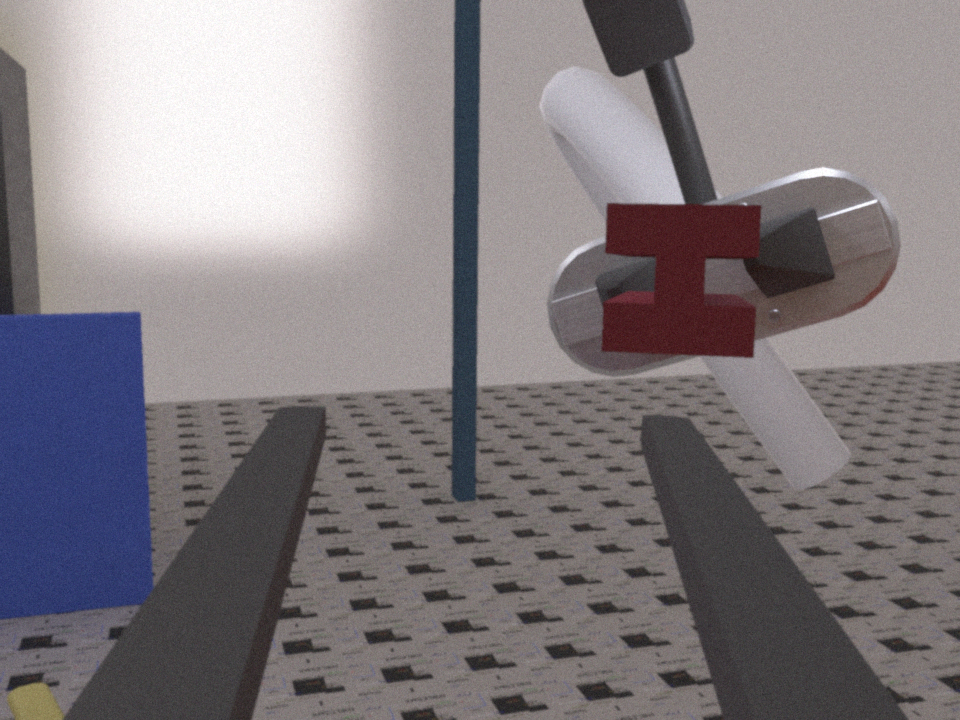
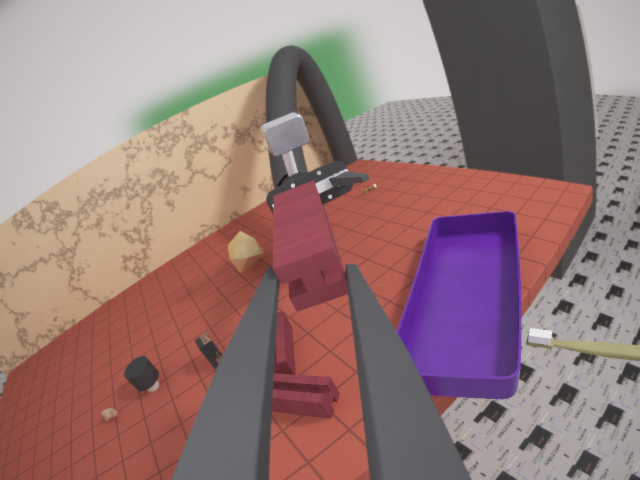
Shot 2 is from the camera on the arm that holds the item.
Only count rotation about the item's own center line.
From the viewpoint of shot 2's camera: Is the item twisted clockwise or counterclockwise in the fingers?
Counterclockwise
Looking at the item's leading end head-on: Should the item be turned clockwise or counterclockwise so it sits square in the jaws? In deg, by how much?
Counterclockwise, 19°
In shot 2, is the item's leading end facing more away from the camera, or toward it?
Away
